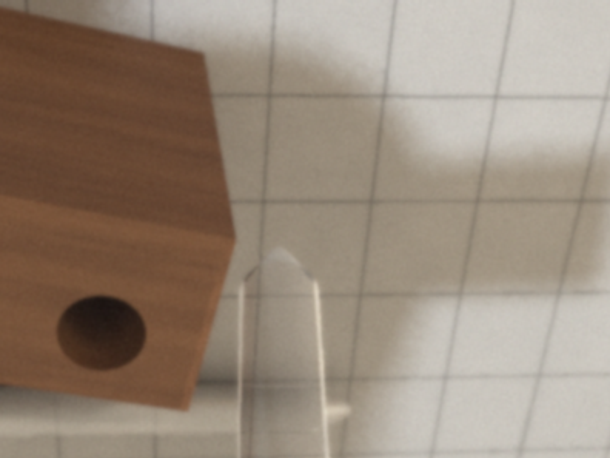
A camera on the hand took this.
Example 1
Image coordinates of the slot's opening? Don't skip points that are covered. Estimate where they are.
(101, 333)
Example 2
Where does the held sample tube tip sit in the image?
(277, 254)
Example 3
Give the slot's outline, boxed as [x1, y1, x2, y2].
[56, 295, 146, 370]
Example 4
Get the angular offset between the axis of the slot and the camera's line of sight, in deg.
34 degrees
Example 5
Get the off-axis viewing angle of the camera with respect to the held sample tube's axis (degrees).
34 degrees
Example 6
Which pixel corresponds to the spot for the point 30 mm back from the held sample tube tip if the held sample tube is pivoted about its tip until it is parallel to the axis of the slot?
(314, 426)
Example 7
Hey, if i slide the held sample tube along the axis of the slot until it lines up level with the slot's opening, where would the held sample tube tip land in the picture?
(267, 206)
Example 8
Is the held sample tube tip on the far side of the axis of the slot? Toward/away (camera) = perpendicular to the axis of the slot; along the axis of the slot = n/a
No
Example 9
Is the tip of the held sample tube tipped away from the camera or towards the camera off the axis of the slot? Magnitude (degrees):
Towards, 3 degrees
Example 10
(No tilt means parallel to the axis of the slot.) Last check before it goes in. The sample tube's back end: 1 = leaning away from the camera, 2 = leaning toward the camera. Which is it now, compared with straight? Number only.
1
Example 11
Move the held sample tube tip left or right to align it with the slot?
Left
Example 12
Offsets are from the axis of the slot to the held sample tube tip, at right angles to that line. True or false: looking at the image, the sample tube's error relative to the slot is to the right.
True
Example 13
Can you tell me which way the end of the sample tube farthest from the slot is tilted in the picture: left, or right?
Left
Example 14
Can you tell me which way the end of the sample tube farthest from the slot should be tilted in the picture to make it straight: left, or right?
Right
